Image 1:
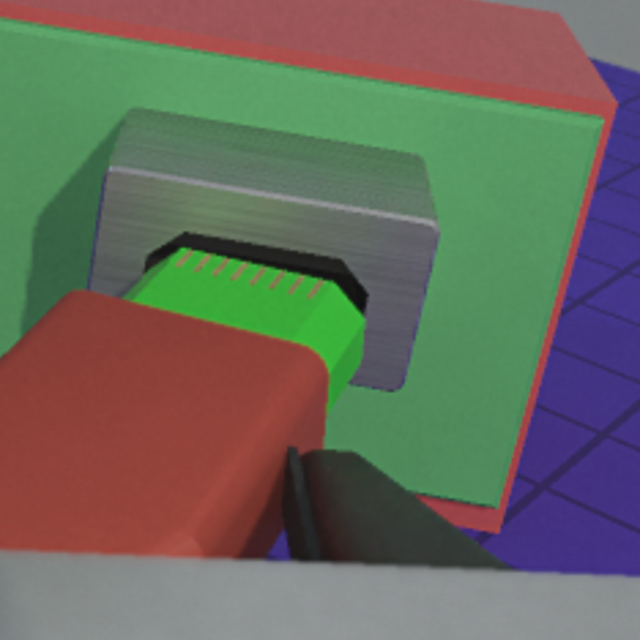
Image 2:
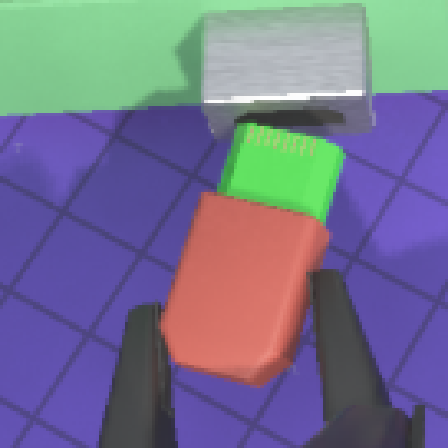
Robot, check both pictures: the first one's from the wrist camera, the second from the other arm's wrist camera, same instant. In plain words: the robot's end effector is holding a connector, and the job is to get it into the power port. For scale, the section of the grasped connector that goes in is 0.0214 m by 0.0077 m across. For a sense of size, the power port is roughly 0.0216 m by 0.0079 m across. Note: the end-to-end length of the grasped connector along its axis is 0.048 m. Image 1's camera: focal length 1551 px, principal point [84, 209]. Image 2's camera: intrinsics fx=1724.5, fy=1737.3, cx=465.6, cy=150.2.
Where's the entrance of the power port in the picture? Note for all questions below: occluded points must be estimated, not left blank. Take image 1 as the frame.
[255, 282]
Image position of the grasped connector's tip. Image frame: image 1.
[255, 299]
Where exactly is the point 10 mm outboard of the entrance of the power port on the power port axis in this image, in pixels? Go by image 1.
[252, 326]
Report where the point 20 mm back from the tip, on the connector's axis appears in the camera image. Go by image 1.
[169, 406]
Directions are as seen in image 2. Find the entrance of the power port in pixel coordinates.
[288, 118]
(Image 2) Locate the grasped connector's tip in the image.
[289, 136]
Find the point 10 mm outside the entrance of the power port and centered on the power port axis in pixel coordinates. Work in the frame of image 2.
[289, 165]
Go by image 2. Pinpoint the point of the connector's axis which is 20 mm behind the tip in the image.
[260, 233]
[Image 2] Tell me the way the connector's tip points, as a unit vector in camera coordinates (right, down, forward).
[0.26, -0.93, 0.26]
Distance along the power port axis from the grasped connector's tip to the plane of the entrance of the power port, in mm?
3.9 mm
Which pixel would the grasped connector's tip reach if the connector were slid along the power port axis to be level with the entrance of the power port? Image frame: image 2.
[289, 118]
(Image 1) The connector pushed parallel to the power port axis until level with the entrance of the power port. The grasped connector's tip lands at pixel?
[256, 282]
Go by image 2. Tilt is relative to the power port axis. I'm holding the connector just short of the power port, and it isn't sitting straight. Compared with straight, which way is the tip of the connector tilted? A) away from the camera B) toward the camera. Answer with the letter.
B
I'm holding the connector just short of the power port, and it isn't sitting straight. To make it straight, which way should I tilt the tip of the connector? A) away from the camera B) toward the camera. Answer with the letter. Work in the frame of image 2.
A
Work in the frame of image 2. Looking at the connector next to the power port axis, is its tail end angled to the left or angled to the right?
left
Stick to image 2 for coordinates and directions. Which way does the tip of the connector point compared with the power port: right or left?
Right
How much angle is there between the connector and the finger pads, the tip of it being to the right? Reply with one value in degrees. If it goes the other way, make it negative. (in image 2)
+25
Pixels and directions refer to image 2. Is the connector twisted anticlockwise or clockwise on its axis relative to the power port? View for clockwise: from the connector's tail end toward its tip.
anticlockwise
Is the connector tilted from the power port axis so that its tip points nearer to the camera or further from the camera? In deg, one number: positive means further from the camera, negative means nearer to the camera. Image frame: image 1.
-6
